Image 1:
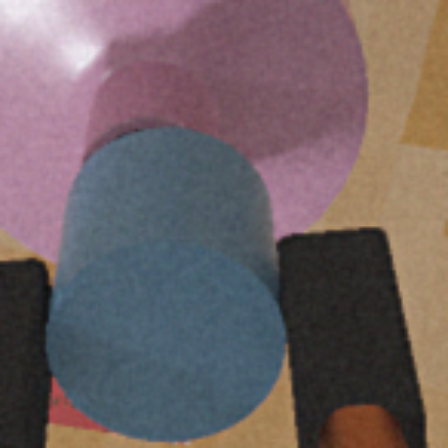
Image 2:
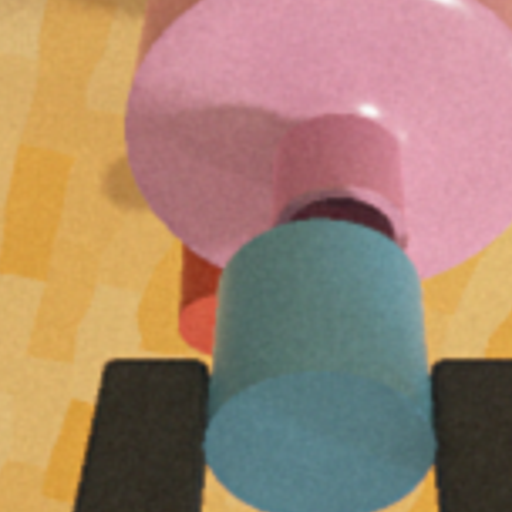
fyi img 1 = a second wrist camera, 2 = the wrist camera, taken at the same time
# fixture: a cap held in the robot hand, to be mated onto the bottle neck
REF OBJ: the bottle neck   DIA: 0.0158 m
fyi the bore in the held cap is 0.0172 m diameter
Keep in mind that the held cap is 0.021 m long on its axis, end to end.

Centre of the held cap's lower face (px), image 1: (168, 218)
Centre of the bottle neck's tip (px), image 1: (149, 179)
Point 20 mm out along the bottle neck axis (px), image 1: (144, 288)
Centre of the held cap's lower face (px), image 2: (320, 293)
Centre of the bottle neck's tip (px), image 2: (339, 239)
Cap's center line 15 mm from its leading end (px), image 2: (320, 403)
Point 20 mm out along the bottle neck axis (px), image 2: (342, 376)
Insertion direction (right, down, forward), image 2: [0.00, -0.53, 0.85]
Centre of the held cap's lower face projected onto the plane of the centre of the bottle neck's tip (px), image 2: (320, 240)
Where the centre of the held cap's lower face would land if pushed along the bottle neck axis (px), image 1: (169, 176)
